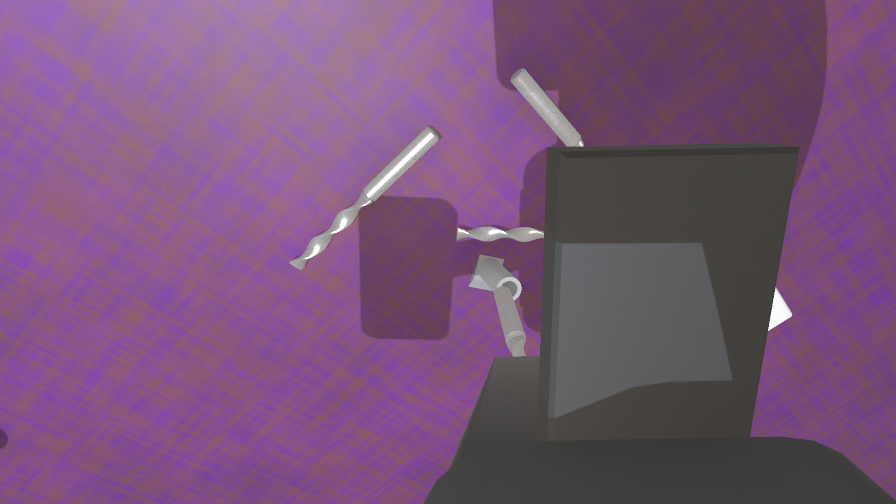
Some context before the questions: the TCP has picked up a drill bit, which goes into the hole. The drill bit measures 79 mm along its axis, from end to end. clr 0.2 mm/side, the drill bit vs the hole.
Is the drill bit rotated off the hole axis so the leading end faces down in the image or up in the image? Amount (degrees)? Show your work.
Leading end at [502, 293]
30 mm back along its center line: [513, 331]
If it were straight, that would be at [529, 322]
The difference has a component of 8.7 px down in the image
At about 2.92 px/mm, that's 8.7 / 2.92 = 3.0 mm
Its back end leans asin(3.0 / 30) = 6° that way, so its leading end points up in the image
Answer: Up, 6°
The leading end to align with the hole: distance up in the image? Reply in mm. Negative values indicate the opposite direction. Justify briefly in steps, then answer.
Leading end at [502, 293], hole at [508, 289]
Gap along the axis ≈ 2.2 mm
Pushed straight in, it lands at [500, 291]
Its miss has a component of 1.4 px down in the image
Scale that way ≈ 2.49 px/mm
Offset = 1.4 / 2.49 = 0.6 mm
Answer: 0.6
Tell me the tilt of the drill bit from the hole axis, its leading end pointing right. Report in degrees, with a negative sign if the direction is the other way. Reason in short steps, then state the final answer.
Leading end at [502, 293]
30 mm back along its center line: [513, 331]
If it were straight, that would be at [529, 322]
The difference has a component of 14.6 px left
At about 3.0 px/mm, that's 14.6 / 3.0 = 4.9 mm
Its back end leans asin(4.9 / 30) = 9° that way, so its leading end points right
Answer: 9
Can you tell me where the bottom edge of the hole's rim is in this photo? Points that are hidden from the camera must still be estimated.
[508, 298]
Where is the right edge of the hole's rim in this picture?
[517, 289]
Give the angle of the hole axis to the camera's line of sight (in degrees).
25°
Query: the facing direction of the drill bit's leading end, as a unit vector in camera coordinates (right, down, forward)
[-0.02, -0.33, 0.94]
